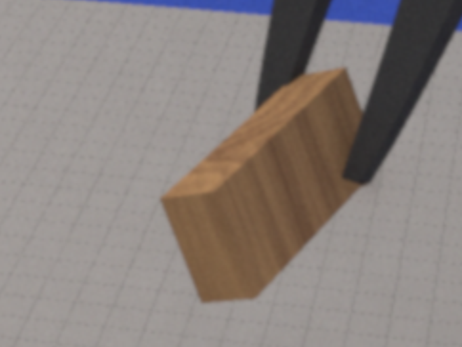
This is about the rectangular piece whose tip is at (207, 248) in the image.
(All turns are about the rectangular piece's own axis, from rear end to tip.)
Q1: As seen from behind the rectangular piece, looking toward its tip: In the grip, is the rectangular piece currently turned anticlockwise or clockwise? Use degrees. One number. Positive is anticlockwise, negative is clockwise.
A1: -23
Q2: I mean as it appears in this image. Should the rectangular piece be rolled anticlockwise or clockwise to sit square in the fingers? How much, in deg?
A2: 23° clockwise
